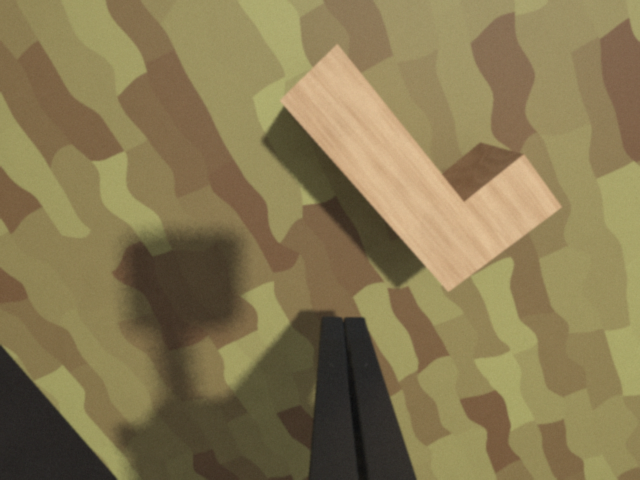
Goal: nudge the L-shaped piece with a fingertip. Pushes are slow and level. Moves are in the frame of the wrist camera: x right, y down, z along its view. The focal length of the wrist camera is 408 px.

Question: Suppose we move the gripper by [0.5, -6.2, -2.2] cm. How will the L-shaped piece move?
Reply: It slides, and turns clockwise by about 25° (seen from above).

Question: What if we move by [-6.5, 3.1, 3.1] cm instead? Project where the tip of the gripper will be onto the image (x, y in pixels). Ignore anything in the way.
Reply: [184, 394]

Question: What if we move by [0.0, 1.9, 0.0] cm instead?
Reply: [342, 393]
